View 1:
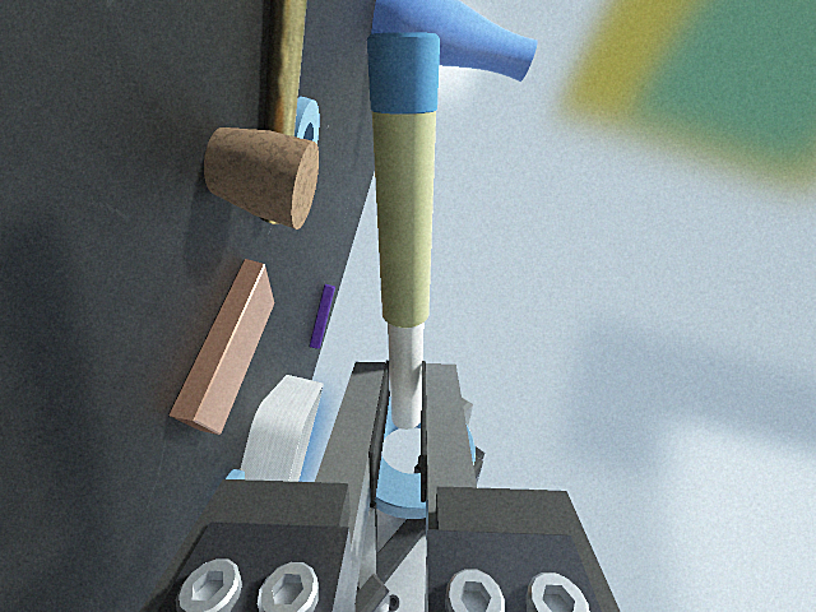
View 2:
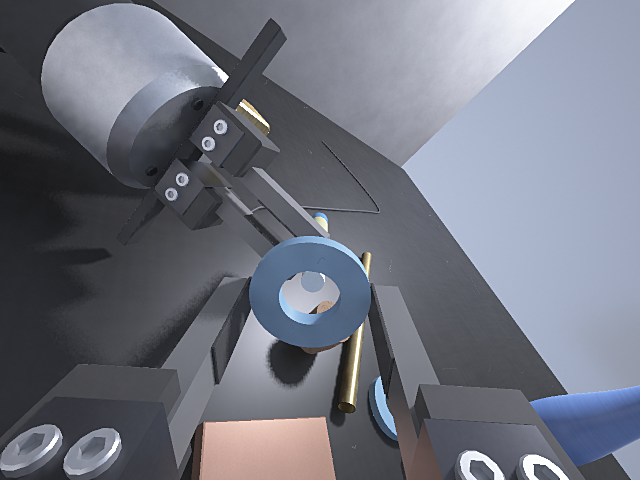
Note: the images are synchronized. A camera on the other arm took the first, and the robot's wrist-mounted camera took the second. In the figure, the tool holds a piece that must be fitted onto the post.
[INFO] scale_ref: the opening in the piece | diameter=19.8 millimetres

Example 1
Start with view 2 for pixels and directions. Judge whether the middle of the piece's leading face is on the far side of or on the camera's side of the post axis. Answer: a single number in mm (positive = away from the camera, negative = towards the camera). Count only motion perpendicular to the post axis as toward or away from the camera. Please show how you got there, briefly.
View 2: leading end at (310, 289), post at (312, 281)
View 1: leading end at (411, 442), post at (406, 416)
Let g be the gap along the axis, d the offset away from view 2's camera, and s the offset to the right in view 2
s ≈ -0.3 mm
In view 2 it looks 2.6 mm out along the axis: 0.45 g + 0.89 d = 2.6
In view 1 it looks 7.7 mm out along the axis: 0.63 g - 0.48 d - 0.61 s = 7.7
Solving: g = 10.2 mm, d = -2.2 mm
Answer: -2.2
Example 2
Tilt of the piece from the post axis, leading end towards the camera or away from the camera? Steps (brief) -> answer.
If it were straight, the piece would be seen about 28° from end-on
It's seen about 32° from end-on
Its rear end leans 32 - 28 = 4° away from the camera, so its leading end points towards the camera
Answer: towards
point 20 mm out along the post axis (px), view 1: (406, 457)
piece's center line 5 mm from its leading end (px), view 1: (410, 452)
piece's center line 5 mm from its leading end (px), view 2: (309, 297)
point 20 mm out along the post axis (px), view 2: (309, 311)
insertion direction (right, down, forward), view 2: [0.02, -0.32, 0.95]
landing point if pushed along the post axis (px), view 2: (312, 276)
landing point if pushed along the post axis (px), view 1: (411, 421)
